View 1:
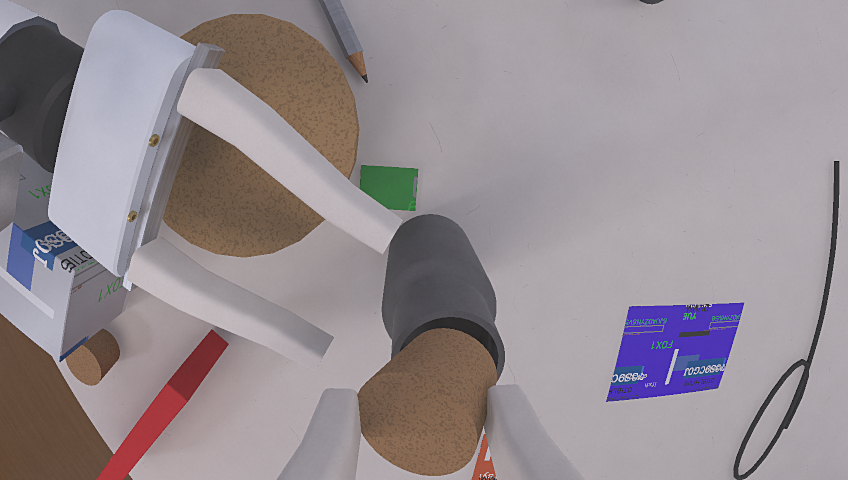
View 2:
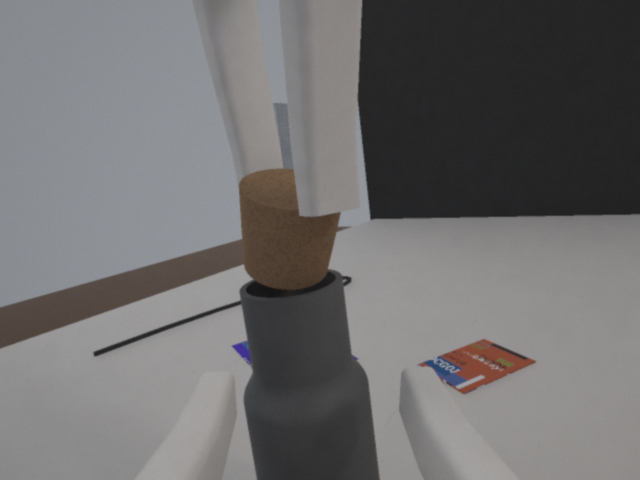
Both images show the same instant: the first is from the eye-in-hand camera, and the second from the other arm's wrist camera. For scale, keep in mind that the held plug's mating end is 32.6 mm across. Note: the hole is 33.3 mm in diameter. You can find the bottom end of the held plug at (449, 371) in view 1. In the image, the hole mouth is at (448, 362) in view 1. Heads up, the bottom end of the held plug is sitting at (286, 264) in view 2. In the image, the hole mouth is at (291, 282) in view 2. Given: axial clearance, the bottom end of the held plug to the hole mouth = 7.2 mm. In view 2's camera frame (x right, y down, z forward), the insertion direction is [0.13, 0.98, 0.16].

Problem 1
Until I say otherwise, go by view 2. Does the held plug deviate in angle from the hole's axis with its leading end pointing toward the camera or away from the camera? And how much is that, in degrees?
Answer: away, 21 degrees
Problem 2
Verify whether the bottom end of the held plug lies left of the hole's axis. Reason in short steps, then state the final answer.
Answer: Leading end at (286, 264), hole at (291, 282)
Gap along the axis ≈ 7.2 mm
Pushed straight in, it lands at (289, 282)
Its miss has a component of 2.1 px left
Scale that way ≈ 2.73 px/mm
Offset = 2.1 / 2.73 = 0.8 mm
=> yes
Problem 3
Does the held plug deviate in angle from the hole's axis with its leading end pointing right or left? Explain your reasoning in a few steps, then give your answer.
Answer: Leading end at (286, 264)
30 mm back along its center line: (292, 187)
If it were straight, that would be at (274, 181)
The difference has a component of 16.4 px right
At about 2.95 px/mm, that's 16.4 / 2.95 = 5.6 mm
Its rear end leans asin(5.6 / 30) = 11° that way, so its leading end points left
=> left
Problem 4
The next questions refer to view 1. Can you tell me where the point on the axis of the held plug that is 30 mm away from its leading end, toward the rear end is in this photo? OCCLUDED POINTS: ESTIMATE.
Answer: (413, 427)
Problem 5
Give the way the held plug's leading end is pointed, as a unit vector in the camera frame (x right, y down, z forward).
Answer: [0.36, -0.26, 0.90]
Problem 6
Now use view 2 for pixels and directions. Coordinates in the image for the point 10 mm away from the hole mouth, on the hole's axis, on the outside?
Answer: (287, 255)
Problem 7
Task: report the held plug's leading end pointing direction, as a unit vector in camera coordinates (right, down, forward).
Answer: [-0.11, 0.87, 0.48]
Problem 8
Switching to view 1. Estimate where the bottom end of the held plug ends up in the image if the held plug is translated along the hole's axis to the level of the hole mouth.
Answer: (448, 359)
